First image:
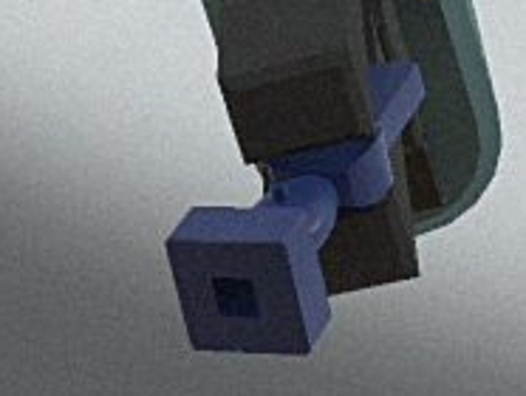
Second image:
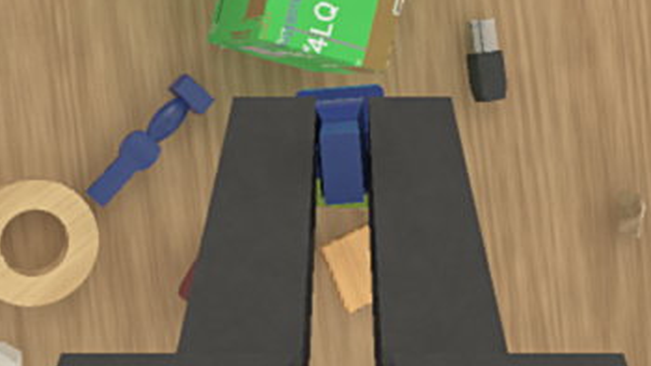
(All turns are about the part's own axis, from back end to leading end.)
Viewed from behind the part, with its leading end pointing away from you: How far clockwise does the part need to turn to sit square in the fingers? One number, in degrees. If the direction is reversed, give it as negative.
4
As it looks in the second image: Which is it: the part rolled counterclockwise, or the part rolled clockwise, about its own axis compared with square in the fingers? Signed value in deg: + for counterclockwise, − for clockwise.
4
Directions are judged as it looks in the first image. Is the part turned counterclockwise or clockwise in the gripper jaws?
clockwise
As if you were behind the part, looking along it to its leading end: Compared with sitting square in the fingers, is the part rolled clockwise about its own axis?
no
